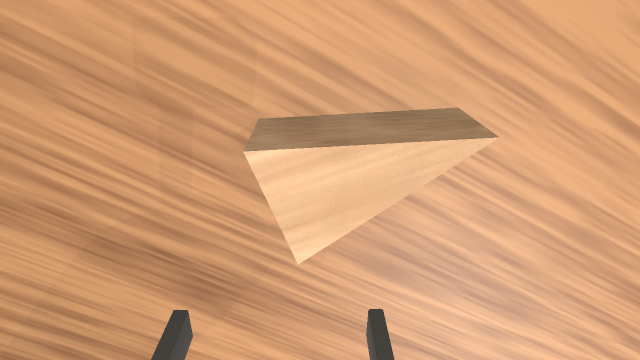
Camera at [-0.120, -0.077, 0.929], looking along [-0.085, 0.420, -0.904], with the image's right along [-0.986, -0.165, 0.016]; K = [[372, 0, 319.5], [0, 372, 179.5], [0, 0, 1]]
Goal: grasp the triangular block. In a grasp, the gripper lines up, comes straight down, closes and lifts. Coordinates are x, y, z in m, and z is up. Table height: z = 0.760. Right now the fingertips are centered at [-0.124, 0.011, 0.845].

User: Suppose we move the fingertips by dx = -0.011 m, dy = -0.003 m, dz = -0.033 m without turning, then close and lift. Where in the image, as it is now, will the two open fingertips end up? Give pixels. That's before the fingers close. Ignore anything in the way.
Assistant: [247, 251] and [385, 251]

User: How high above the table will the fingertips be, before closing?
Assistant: 0.052 m

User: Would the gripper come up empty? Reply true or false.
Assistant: true

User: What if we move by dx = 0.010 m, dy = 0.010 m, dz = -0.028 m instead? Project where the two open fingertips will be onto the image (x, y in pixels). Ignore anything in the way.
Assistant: [186, 280] and [325, 280]

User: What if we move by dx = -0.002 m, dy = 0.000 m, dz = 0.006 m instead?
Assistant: [192, 338] and [375, 337]
